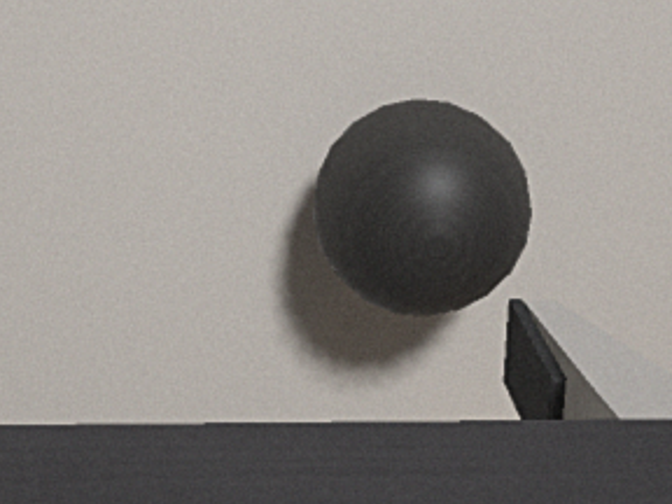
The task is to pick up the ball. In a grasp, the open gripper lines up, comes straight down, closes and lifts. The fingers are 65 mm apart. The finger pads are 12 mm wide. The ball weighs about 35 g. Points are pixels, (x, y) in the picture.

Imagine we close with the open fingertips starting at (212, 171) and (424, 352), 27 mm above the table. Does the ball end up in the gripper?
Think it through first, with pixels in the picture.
Way in: clear.
The fingers overlap it by 12 mm from their tips.
They only catch its edge, so the first finger pushes it aside.
Answer: No.
